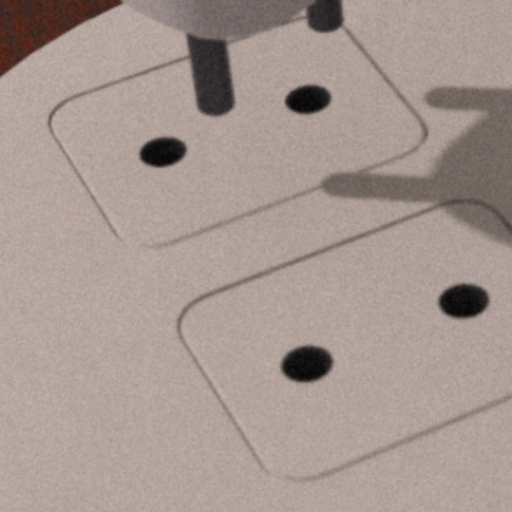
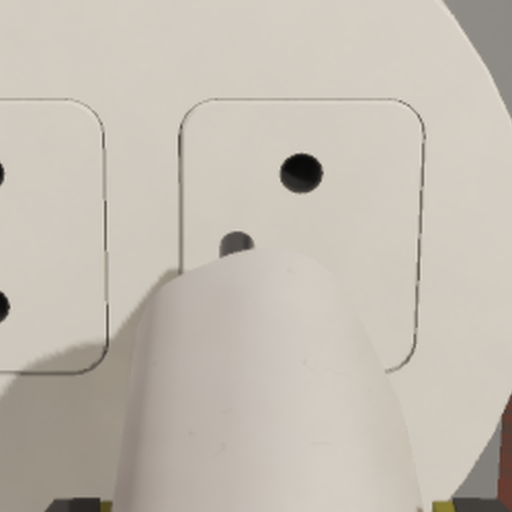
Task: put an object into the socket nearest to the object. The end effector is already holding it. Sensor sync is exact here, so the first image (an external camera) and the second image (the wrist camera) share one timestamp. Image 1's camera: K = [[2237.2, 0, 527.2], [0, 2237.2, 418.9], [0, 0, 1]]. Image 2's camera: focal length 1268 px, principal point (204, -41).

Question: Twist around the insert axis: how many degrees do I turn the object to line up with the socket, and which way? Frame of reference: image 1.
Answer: 24°, clockwise
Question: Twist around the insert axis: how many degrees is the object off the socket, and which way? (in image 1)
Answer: 24°, counterclockwise
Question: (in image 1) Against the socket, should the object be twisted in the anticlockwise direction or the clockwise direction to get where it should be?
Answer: clockwise
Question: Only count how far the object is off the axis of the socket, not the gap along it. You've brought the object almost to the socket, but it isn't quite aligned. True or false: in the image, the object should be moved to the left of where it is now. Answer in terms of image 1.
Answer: True
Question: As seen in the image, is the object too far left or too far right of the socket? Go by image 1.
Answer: Too far right
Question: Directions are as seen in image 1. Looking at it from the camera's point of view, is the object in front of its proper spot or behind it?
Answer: front
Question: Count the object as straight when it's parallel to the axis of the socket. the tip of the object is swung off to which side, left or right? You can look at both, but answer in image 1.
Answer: left
